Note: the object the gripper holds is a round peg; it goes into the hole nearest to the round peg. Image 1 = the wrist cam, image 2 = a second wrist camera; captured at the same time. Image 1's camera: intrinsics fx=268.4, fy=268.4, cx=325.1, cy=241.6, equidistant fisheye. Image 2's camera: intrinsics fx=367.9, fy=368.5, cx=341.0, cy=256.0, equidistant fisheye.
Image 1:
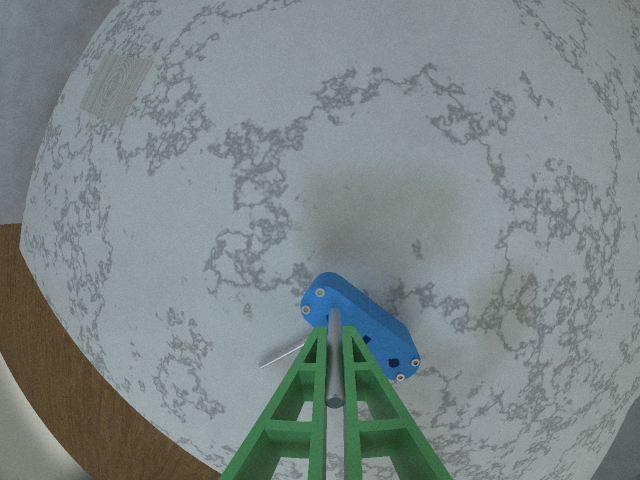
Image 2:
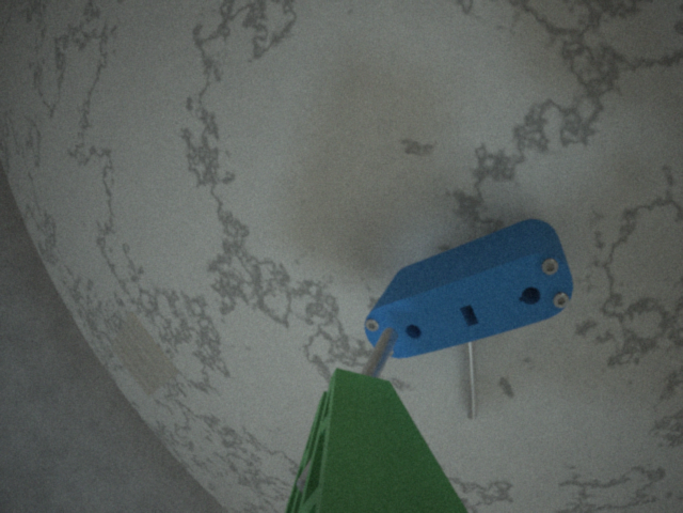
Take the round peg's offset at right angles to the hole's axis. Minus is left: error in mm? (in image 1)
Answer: 1 mm

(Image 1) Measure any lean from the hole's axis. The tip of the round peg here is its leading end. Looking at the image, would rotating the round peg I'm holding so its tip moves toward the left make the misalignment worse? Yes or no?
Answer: Yes

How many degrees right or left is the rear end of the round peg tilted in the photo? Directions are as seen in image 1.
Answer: 5° right.

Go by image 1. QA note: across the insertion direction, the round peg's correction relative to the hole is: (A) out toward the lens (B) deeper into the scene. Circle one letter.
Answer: B

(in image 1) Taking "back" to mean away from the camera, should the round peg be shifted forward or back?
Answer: back

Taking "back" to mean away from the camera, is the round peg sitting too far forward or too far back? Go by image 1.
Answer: too far forward
